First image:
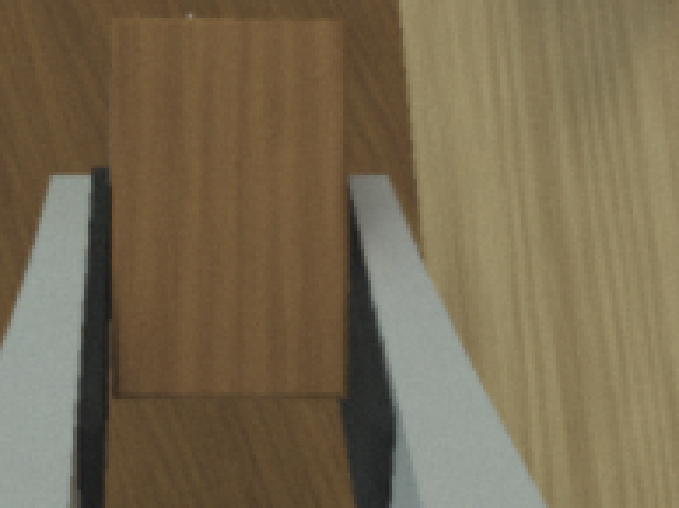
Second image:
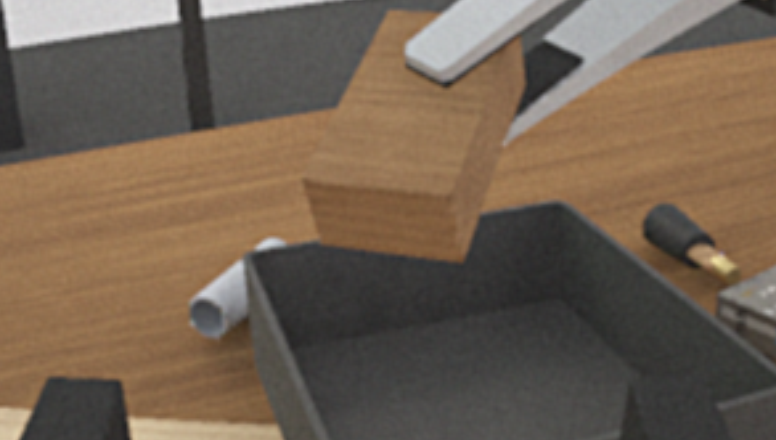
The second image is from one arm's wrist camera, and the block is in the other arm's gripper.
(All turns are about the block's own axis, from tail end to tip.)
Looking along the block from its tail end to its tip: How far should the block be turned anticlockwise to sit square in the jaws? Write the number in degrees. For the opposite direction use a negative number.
0
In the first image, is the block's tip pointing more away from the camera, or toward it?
Away
